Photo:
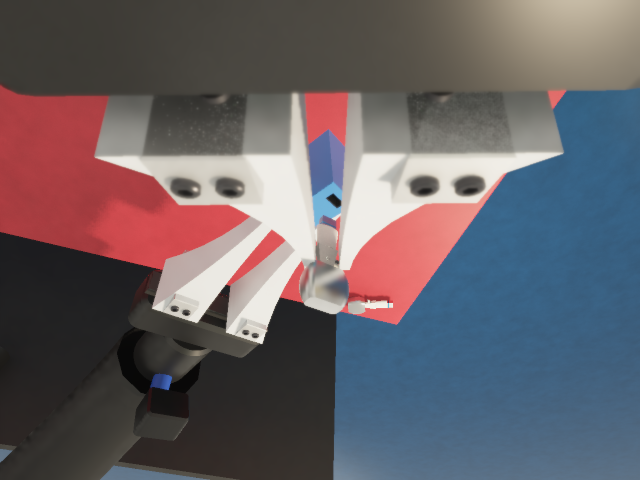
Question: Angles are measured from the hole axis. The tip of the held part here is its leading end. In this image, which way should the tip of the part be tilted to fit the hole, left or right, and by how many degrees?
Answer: Left, 5 degrees
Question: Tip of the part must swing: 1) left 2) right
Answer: 1
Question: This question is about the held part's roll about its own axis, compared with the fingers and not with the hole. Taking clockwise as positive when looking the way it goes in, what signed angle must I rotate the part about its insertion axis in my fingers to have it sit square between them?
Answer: -32°
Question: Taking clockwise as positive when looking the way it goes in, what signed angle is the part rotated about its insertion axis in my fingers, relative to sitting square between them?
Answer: 32°
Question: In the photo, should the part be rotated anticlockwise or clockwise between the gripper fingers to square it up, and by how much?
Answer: It should be rotated 32° anticlockwise between the fingers.
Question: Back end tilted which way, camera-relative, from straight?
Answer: Away from the camera.
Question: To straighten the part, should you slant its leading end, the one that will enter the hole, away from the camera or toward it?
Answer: away
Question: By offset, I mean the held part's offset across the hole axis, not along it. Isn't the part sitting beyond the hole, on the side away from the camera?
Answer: Yes
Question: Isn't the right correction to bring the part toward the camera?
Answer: Yes
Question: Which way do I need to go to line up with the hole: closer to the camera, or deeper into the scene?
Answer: Closer to the camera.
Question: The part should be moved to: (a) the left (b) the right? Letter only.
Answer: b
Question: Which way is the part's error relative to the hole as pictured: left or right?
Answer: Left
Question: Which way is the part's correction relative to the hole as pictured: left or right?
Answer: Right
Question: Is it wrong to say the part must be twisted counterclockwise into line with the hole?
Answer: Yes
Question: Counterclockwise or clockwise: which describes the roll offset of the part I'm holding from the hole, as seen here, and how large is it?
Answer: Counterclockwise, 19°.
